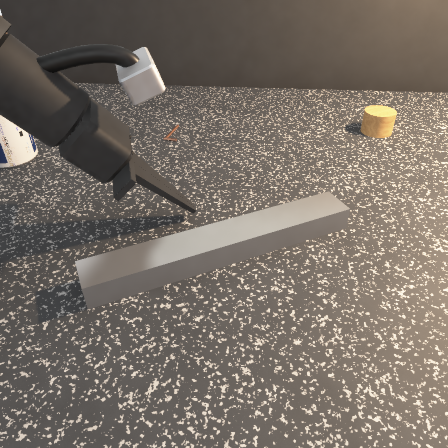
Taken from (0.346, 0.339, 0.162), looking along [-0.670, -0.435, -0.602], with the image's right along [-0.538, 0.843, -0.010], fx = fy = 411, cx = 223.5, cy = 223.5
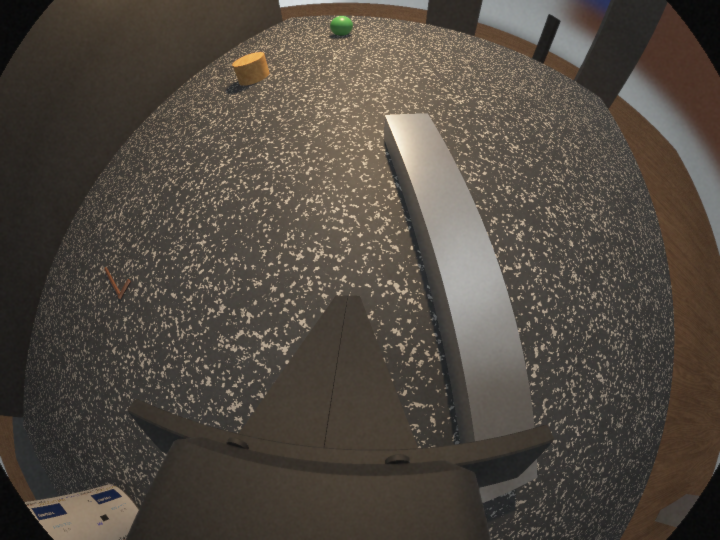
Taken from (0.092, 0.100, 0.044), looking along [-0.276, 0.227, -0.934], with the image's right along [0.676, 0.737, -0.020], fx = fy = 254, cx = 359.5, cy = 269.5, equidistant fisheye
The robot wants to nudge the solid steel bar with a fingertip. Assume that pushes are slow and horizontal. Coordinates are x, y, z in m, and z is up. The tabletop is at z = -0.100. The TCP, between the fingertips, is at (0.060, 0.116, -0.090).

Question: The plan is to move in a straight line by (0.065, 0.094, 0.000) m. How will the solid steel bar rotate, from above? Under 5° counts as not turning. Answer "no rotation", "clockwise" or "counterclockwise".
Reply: counterclockwise

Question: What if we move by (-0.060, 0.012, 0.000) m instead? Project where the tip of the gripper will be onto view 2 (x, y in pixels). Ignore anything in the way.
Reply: (300, 217)

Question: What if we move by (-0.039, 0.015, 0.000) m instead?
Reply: (324, 235)

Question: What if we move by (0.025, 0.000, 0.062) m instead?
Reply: (390, 305)

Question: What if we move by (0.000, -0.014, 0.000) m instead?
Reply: (329, 314)
